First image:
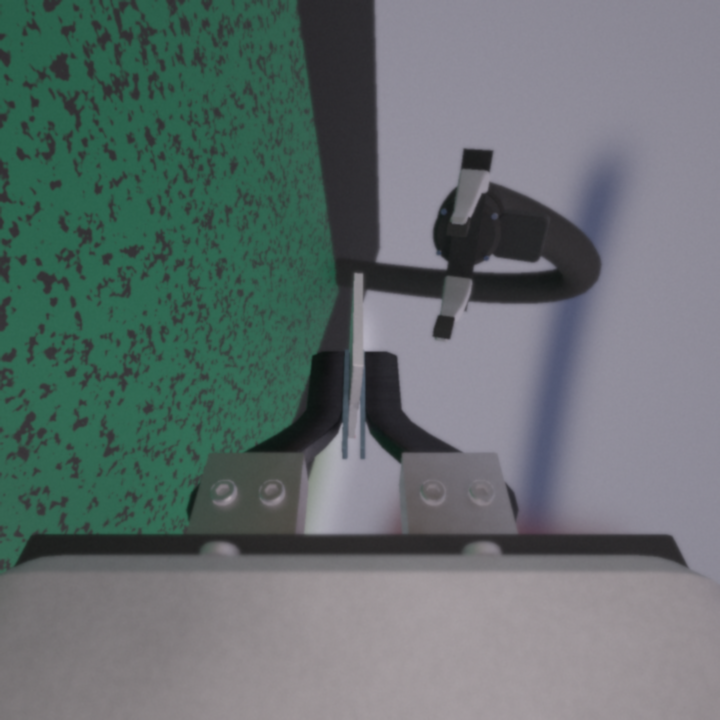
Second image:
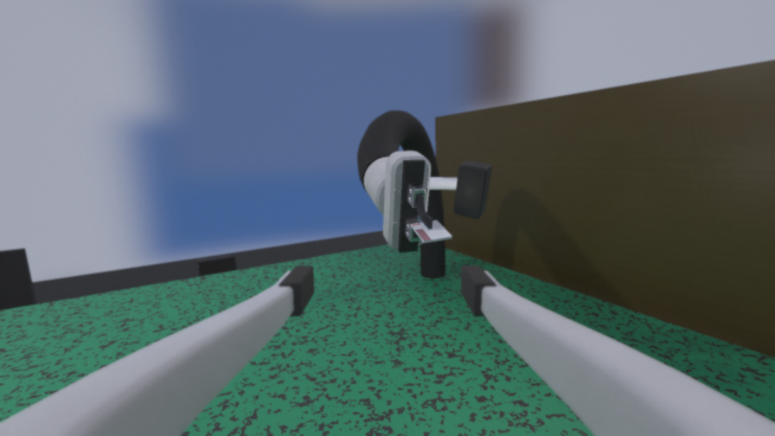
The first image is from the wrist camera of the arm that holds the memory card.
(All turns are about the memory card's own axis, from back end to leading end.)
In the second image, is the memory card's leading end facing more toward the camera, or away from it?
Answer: Toward
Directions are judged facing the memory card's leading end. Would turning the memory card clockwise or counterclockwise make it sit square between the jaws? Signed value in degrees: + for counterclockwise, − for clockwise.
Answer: -4.3
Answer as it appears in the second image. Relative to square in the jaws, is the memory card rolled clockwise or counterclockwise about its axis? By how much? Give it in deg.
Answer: Counterclockwise, 4.3°
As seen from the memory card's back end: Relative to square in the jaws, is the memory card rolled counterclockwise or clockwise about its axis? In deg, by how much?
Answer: Clockwise, 4.3°
